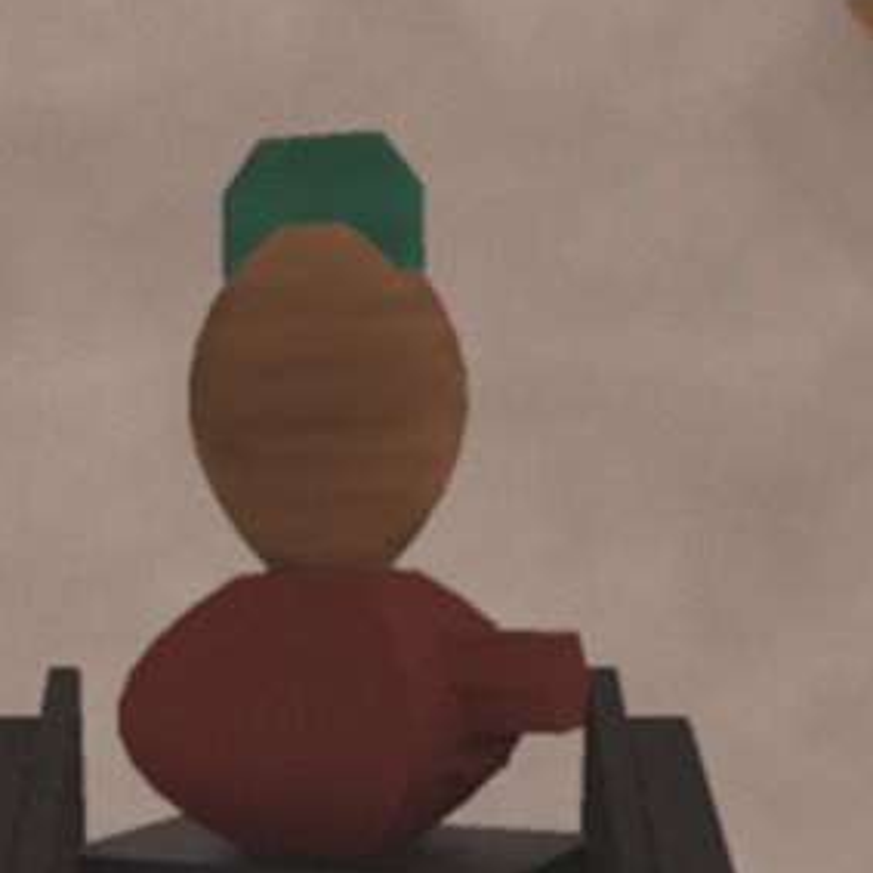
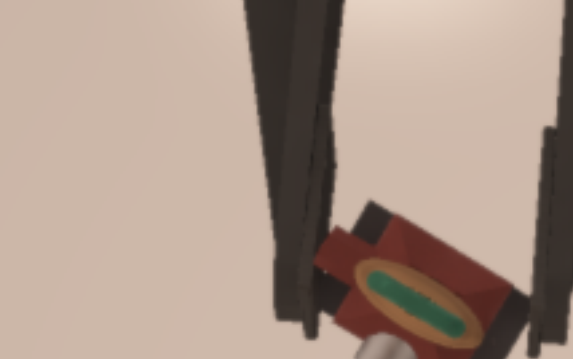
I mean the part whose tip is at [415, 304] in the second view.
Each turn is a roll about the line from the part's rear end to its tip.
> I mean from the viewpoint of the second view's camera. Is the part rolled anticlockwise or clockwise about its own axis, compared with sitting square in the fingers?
Clockwise
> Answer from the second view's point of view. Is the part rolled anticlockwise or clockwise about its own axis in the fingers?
Clockwise
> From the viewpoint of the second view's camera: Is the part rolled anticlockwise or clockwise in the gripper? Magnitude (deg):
26° clockwise
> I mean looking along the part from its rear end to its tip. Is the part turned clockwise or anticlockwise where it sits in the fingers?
Anticlockwise
